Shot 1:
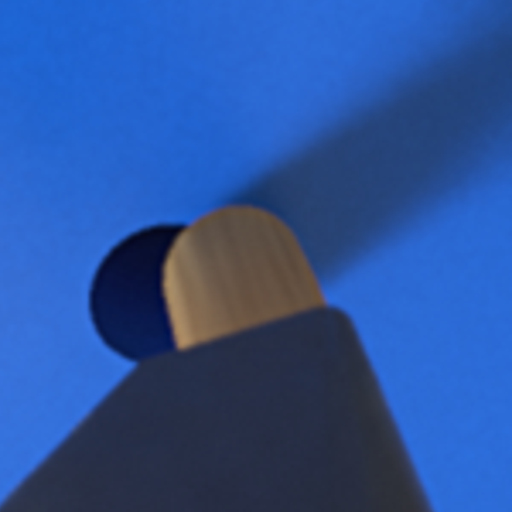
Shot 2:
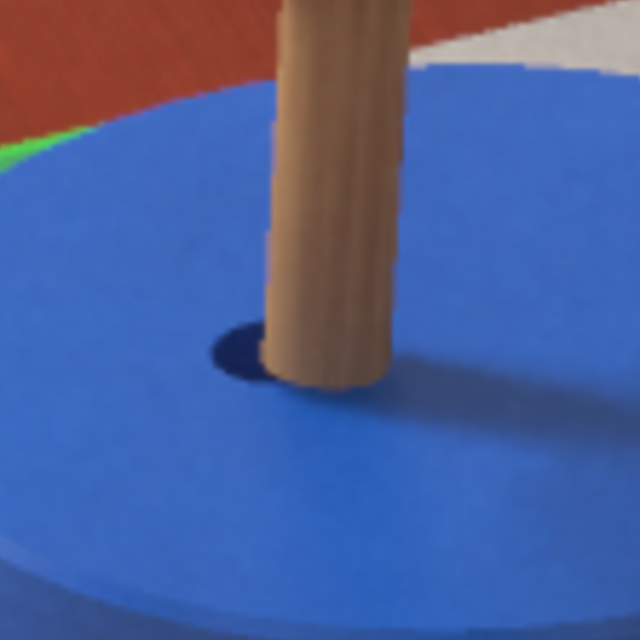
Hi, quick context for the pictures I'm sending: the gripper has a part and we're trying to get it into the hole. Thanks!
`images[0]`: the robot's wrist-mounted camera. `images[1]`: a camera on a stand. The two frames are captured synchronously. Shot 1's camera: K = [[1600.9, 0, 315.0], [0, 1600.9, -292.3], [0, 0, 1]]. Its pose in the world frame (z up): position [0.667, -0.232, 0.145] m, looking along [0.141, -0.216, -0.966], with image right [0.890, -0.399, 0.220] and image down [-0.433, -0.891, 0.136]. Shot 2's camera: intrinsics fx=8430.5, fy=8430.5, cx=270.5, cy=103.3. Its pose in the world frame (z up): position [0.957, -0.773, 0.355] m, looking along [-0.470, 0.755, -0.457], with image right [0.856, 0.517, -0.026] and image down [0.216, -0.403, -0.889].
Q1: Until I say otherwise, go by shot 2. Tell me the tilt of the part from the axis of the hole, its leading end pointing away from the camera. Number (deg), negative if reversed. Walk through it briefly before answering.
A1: Leading end at (326, 362)
20 mm back along its center line: (340, 121)
If it were straight, that would be at (320, 132)
The difference has a component of 11.9 px away from the camera
At about 6.05 px/mm, that's 11.9 / 6.05 = 2.0 mm
Its tail end leans asin(2.0 / 20) = 6° that way, so its leading end points towards the camera
Answer: -6
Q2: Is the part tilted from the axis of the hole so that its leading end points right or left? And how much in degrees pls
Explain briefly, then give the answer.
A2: Leading end at (326, 362)
20 mm back along its center line: (340, 121)
If it were straight, that would be at (320, 132)
The difference has a component of 19.9 px right
At about 13.16 px/mm, that's 19.9 / 13.16 = 1.5 mm
Its tail end leans asin(1.5 / 20) = 4° that way, so its leading end points left
Answer: Left, 4°
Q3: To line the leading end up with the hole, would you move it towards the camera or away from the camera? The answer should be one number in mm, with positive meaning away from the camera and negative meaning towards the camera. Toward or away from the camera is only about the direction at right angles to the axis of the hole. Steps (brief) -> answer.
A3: Shot 2: leading end at (326, 362), hole at (278, 351)
Shot 1: leading end at (235, 276), hole at (164, 294)
Let g be the gap along the axis, d the offset away from shot 2's camera, and s the offset to the right in shot 2
s ≈ 3.7 mm
In shot 2 it looks -1.0 mm out along the axis: 0.88 g + 0.48 d = -1.0
In shot 1 it looks 0.3 mm out along the axis: 0.48 g - 0.64 d - 0.6 s = 0.3
Solving: g = 0.7 mm, d = -3.4 mm
Answer: 3.4
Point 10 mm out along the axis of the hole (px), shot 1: (184, 371)
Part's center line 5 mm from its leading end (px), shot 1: (244, 303)
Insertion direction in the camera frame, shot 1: [-0.22, -0.14, 0.97]
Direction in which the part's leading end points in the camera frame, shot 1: [-0.18, -0.02, 0.98]
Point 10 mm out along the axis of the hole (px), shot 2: (274, 237)
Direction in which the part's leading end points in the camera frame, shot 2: [-0.05, 0.93, 0.37]
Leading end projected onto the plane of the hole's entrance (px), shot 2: (326, 371)
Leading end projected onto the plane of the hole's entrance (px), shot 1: (233, 270)
